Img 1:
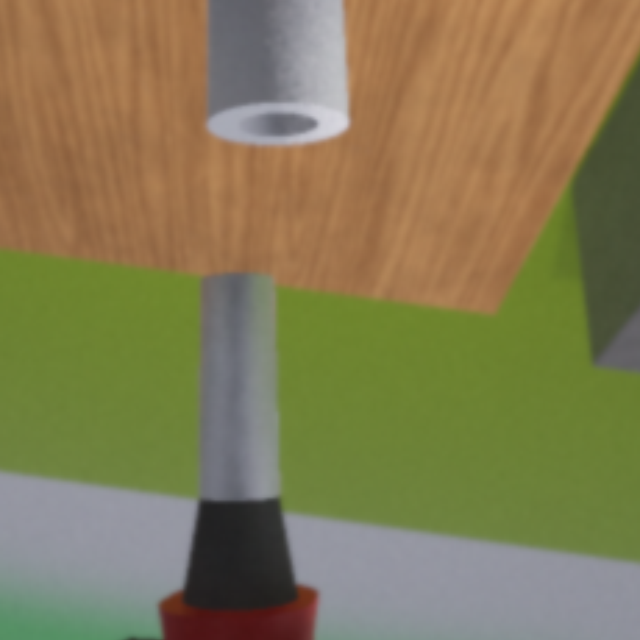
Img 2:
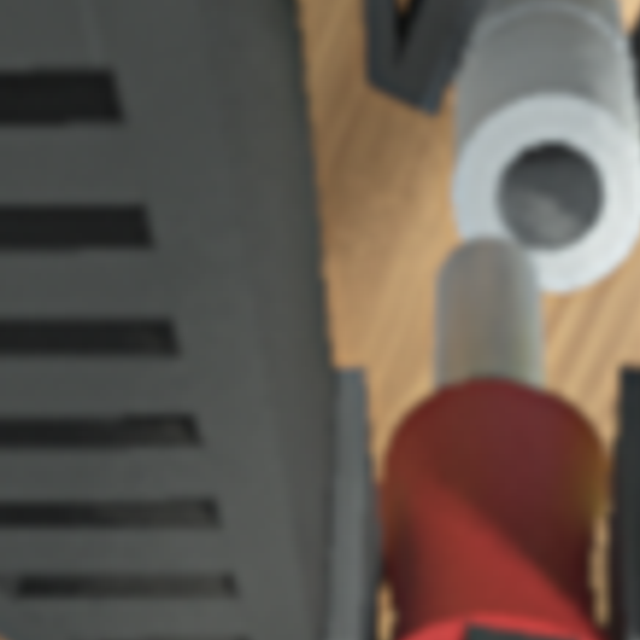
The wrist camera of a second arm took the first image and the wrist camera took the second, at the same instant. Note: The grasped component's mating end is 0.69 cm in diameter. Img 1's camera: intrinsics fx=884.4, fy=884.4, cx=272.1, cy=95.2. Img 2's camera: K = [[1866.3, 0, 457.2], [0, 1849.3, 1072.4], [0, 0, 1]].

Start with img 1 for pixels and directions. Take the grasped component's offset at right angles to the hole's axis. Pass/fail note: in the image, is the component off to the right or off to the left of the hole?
Off to the left
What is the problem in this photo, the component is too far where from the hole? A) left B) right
A
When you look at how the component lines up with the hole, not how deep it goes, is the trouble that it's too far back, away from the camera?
Yes
